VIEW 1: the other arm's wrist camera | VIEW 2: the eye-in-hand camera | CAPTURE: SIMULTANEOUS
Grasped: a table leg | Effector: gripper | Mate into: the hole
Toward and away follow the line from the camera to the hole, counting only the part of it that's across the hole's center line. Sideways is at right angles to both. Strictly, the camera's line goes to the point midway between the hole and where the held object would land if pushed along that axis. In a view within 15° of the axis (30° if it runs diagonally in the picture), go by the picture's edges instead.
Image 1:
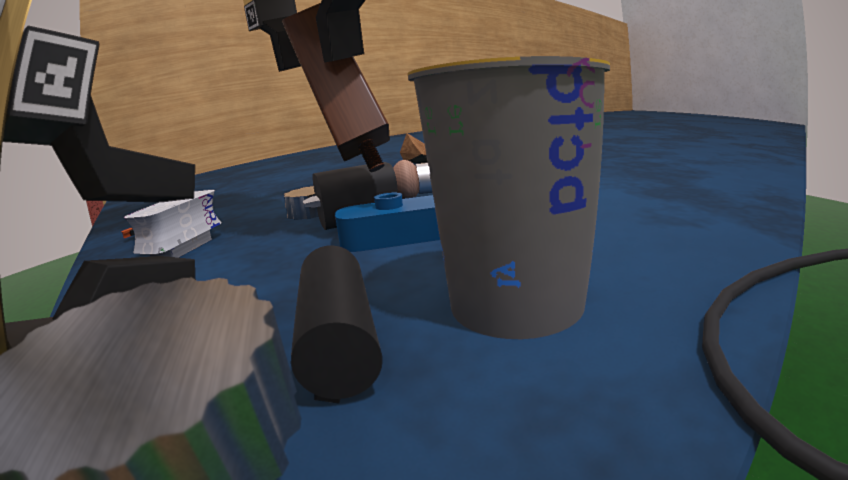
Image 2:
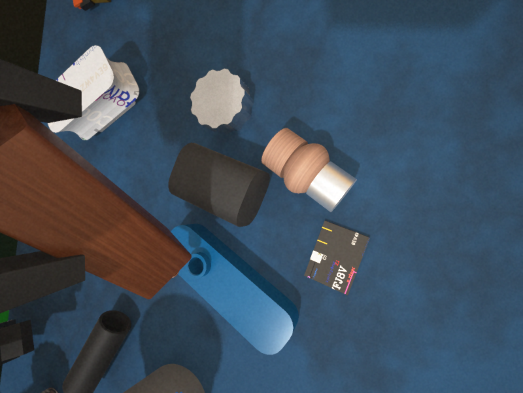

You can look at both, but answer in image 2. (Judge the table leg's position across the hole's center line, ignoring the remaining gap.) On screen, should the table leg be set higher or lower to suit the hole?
lower
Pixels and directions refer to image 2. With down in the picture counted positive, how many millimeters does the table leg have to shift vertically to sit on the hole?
1.8 mm
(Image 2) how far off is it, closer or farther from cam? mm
farther, 3.9 mm
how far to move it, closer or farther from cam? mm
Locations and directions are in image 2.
closer, 3.9 mm
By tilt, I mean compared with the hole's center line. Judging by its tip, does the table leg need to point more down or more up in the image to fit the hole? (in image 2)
up
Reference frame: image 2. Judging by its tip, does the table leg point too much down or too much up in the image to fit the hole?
down
